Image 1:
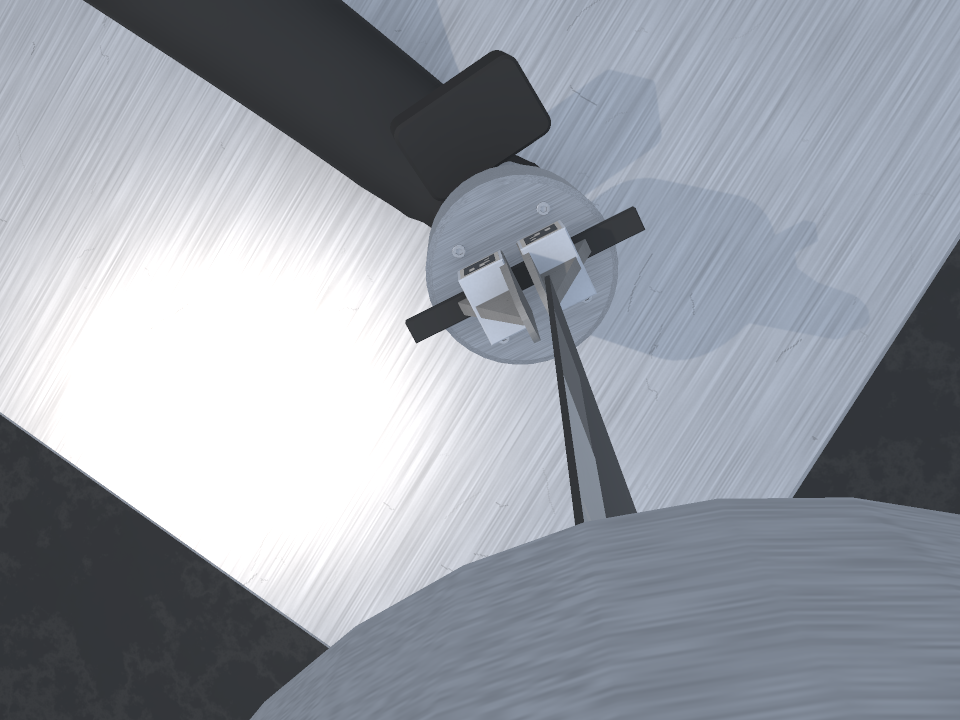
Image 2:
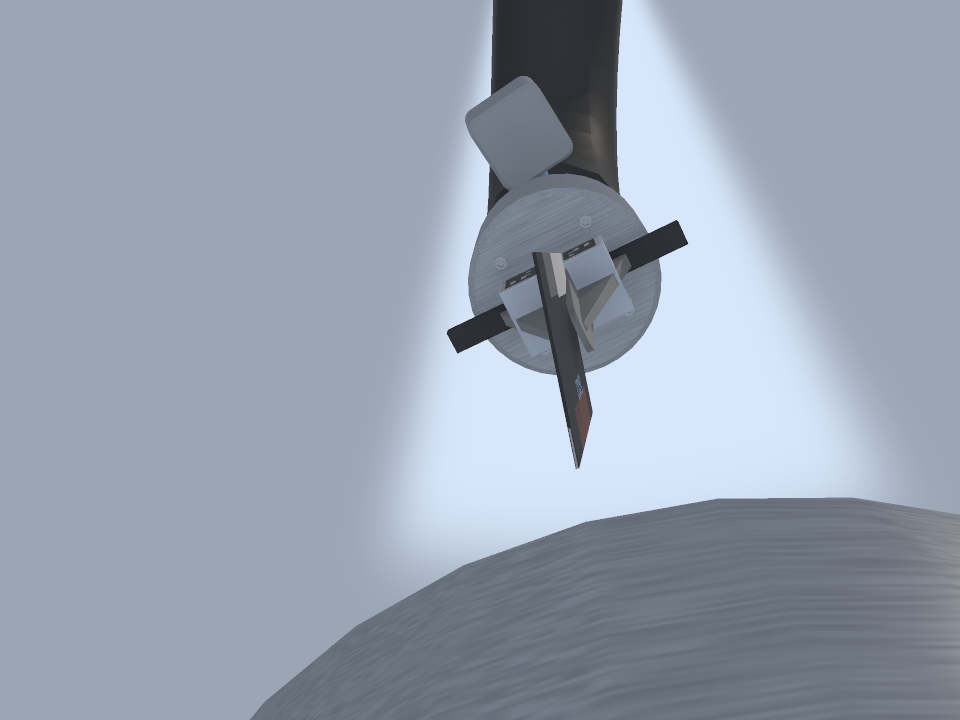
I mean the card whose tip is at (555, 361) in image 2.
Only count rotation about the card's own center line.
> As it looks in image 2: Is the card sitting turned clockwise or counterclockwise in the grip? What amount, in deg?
Clockwise, 14°

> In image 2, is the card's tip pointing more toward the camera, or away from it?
Toward
